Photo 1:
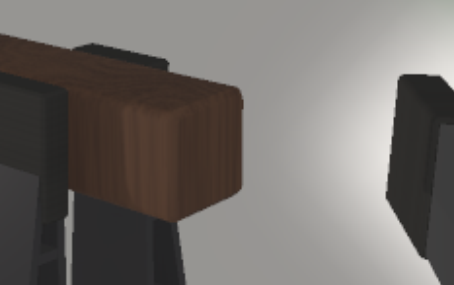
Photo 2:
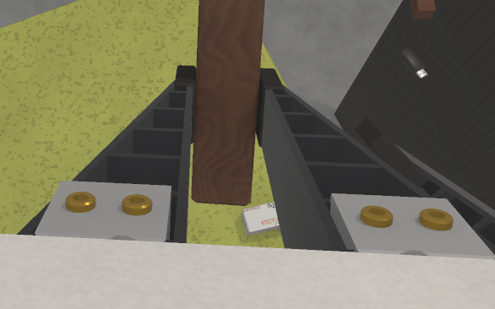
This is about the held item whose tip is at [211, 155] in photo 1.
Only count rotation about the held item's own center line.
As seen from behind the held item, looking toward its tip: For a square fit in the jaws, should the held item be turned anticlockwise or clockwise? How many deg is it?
anticlockwise, 2°

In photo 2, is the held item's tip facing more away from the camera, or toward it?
away

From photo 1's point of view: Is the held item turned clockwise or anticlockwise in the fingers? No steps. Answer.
anticlockwise
